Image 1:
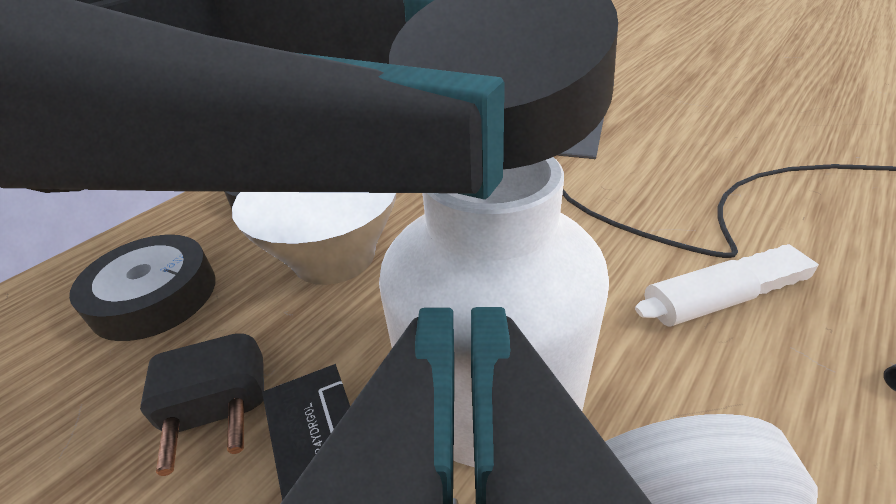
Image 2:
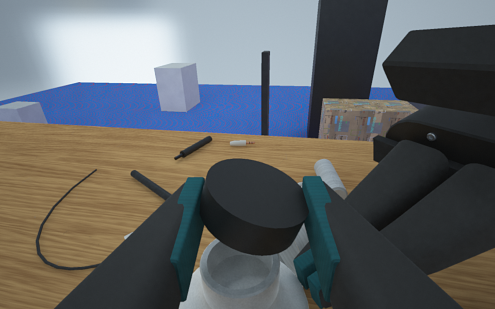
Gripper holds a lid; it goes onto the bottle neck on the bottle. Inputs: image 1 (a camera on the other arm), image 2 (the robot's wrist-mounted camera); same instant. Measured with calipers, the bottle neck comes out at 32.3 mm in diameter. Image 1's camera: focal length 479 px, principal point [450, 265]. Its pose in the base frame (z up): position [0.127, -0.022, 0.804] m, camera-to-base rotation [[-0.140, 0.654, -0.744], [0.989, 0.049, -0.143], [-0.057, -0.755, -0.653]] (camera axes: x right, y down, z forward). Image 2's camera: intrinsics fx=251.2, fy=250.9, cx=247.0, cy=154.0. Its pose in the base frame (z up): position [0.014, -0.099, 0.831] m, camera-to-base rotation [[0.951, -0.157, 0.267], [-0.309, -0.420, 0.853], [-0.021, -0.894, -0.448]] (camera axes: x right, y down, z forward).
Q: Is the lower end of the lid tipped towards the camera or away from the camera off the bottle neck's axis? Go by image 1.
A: Away
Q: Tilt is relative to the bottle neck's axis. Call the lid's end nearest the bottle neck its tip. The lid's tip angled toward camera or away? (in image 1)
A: away
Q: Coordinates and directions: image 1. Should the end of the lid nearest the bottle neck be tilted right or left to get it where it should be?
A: left
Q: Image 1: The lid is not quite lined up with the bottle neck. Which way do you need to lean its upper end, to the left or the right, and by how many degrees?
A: To the right, 8.0°
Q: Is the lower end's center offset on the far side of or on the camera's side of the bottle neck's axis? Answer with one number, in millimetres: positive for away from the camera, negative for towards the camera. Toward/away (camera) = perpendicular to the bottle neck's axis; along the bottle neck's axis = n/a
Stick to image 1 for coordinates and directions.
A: -5.5
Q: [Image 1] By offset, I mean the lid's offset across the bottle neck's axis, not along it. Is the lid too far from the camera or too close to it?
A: Too close to the camera, by 5.5 mm.
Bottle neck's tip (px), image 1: [491, 170]
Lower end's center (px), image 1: [506, 96]
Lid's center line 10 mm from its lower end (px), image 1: [499, 49]
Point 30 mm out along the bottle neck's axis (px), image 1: [491, 28]
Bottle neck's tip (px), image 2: [239, 259]
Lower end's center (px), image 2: [248, 213]
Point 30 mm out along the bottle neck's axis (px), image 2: [236, 198]
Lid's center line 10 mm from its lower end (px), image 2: [256, 193]
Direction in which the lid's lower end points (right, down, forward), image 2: [-0.29, 0.84, 0.46]
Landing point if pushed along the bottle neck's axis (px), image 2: [249, 249]
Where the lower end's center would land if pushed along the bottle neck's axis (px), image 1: [504, 183]
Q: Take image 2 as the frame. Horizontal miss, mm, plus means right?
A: 4.2 mm
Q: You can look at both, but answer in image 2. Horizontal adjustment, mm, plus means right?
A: -4.2 mm
